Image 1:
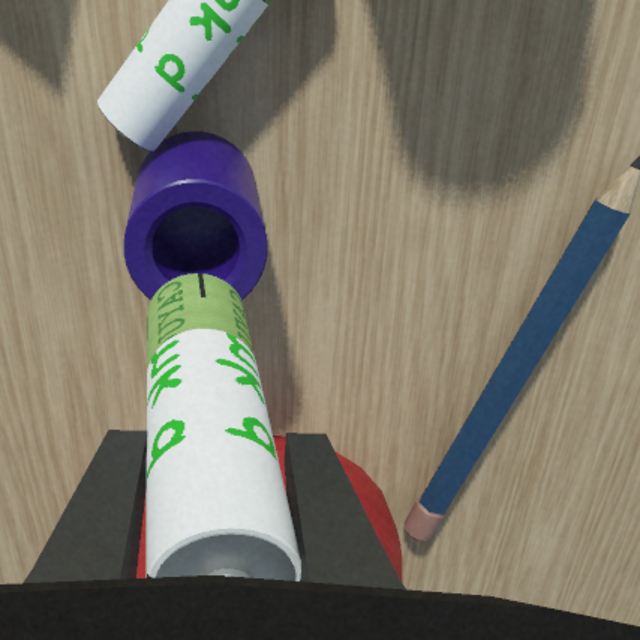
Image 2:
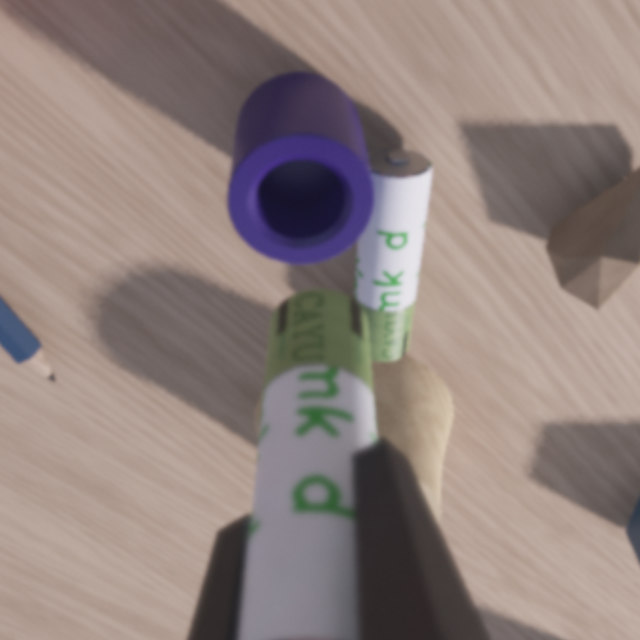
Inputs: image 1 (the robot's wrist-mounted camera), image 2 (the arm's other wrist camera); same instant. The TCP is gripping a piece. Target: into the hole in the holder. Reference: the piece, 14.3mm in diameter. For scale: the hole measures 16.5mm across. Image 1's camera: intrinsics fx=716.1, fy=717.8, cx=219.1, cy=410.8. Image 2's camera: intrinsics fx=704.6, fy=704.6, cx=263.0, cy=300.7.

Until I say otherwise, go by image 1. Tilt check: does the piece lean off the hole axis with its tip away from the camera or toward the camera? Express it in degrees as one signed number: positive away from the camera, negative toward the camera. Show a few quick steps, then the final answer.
If it were straight, the piece would be seen about 28° from end-on
It's seen about 29° from end-on
Its rear end leans 29 - 28 = 1° away from the camera, so its tip points toward the camera
Final answer: -1

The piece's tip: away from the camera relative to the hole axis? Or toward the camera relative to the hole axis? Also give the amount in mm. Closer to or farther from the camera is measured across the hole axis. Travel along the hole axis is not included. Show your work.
Image 1: tip at (196, 317), hole at (195, 252)
Image 2: tip at (318, 325), hole at (300, 203)
Let g be the gap along the axis, d the offset away from image 1's camera, and s the offset to the right in image 1
s ≈ 0.1 mm
In image 1 it looks 9.3 mm out along the axis: 0.4 g + 0.92 d = 9.3
In image 2 it looks 17.8 mm out along the axis: 0.48 g - 0.7 d + 0.53 s = 17.8
Solving: g = 31.6 mm, d = -3.7 mm
Final answer: toward, 3.7 mm

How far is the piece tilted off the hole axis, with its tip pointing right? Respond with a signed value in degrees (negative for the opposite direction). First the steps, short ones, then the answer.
Tip at (196, 317)
30 mm back along its center line: (210, 445)
If it were straight, that would be at (195, 445)
The difference has a component of 14.7 px right
At about 8.88 px/mm, that's 14.7 / 8.88 = 1.7 mm
Its rear end leans asin(1.7 / 30) = 3° that way, so its tip points left
Final answer: -3

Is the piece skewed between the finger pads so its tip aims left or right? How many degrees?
left, 5°

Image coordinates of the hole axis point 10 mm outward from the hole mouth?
(195, 275)

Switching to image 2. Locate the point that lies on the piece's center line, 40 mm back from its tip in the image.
(315, 579)

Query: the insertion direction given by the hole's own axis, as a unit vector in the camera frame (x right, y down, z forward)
[0.03, -0.59, 0.80]

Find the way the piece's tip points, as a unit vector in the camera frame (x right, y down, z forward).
[0.07, -0.62, 0.78]

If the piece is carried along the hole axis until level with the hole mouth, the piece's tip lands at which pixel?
(312, 217)

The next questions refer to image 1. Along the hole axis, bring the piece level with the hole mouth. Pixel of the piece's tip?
(196, 233)

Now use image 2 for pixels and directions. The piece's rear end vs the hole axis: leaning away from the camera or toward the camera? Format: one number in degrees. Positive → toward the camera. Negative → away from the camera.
-2

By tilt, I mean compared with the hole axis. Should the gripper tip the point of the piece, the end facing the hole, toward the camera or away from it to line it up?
Away from it
